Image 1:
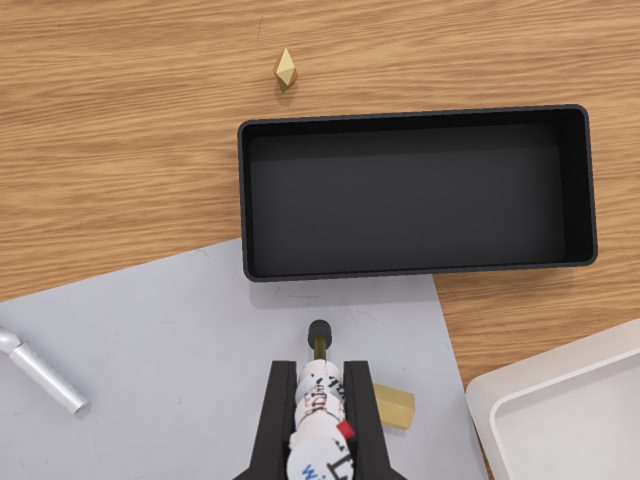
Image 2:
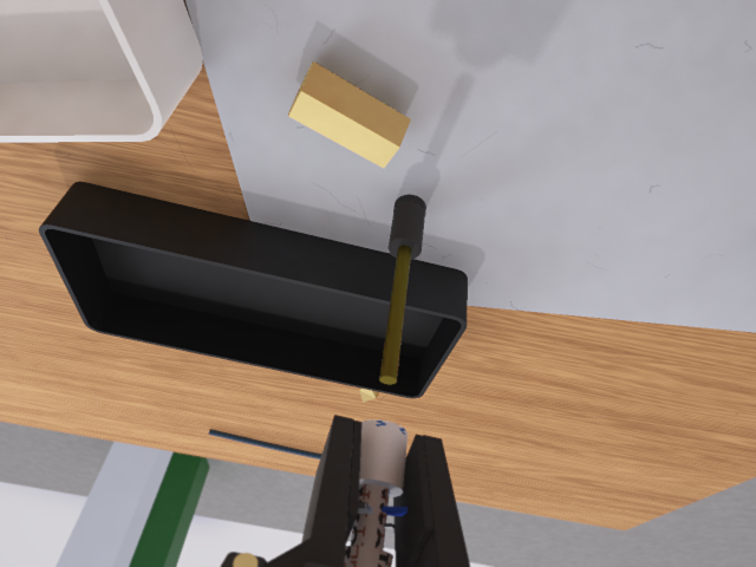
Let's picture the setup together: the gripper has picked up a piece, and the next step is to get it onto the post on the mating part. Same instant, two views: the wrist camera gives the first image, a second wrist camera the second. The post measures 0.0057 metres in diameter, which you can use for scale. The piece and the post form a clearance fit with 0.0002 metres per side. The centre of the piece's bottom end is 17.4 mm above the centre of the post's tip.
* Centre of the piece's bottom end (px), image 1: [320, 381]
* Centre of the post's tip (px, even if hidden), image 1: [320, 368]
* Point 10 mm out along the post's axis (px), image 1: [320, 375]
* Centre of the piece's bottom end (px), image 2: [381, 430]
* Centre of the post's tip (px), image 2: [388, 380]
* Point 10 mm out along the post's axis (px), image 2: [384, 408]
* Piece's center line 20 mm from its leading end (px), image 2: [373, 497]
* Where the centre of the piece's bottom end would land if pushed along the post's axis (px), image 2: [388, 380]
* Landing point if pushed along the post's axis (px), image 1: [320, 368]

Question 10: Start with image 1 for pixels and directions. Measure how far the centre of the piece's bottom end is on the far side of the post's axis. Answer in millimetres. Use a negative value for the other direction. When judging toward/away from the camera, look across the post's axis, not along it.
0.0

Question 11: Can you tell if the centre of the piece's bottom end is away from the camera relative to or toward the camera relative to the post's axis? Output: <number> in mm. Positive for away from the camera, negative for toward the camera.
0.0

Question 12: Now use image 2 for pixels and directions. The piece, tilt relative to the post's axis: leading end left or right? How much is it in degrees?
0.1° left
